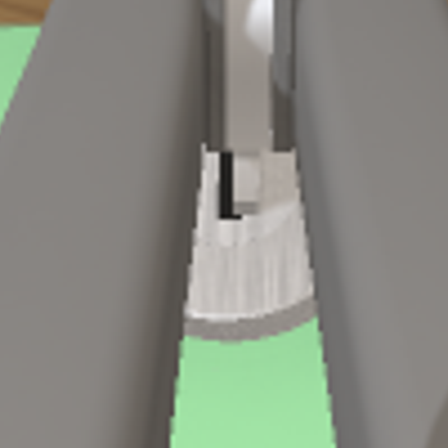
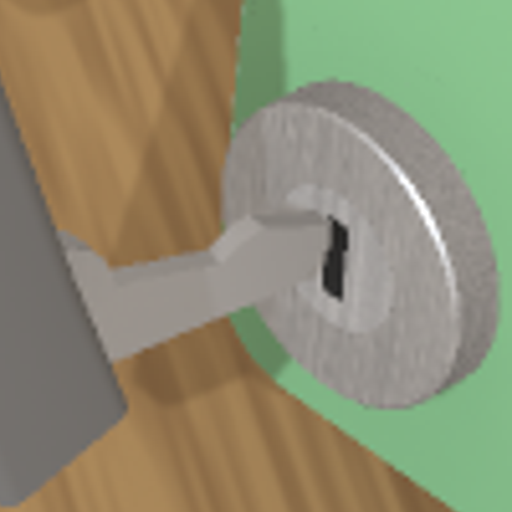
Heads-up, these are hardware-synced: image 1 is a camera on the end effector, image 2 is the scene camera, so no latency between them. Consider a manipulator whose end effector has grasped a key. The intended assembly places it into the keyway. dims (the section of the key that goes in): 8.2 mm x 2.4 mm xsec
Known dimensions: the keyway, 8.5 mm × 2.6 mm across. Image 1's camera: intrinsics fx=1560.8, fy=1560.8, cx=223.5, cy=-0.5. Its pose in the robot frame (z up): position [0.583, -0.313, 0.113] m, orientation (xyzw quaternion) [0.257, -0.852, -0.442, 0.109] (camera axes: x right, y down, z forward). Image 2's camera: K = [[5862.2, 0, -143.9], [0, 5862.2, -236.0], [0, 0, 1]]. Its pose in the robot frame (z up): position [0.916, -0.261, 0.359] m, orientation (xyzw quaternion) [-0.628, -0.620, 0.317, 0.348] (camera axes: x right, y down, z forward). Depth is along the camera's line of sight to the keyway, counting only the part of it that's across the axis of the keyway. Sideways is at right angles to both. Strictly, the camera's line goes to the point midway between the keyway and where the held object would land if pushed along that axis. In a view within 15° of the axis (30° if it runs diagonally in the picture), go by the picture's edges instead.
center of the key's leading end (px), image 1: (245, 203)
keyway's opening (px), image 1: (231, 182)
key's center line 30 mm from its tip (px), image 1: (247, 33)
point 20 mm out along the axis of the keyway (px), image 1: (204, 74)
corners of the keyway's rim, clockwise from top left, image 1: (220, 146), (245, 145), (242, 219), (216, 219)
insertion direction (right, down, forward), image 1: [0.12, 0.58, 0.80]
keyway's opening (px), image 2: (335, 258)
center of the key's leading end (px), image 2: (322, 227)
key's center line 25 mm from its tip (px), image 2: (95, 322)
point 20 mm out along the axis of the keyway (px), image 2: (172, 349)
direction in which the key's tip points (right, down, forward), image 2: [0.83, -0.29, 0.48]
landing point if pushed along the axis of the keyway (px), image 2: (325, 226)
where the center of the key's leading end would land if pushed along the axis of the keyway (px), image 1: (245, 205)
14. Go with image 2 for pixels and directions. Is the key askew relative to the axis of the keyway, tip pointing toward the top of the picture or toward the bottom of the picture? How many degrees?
down, 5 degrees
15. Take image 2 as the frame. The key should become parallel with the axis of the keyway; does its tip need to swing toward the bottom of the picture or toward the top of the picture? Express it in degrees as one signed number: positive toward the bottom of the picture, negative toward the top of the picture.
-5
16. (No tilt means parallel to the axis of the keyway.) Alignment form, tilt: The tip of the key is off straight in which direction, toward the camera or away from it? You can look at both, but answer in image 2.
The tip is off straight by 4° toward the camera.
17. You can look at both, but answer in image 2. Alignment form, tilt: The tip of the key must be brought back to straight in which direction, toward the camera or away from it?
The tip must be brought back 4° away from the camera.
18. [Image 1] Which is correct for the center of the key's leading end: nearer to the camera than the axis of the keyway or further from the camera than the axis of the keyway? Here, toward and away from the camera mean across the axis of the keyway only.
nearer
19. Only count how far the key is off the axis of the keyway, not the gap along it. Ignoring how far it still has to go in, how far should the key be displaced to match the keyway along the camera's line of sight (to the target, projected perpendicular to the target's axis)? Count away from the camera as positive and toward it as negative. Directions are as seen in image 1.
+3.0 mm
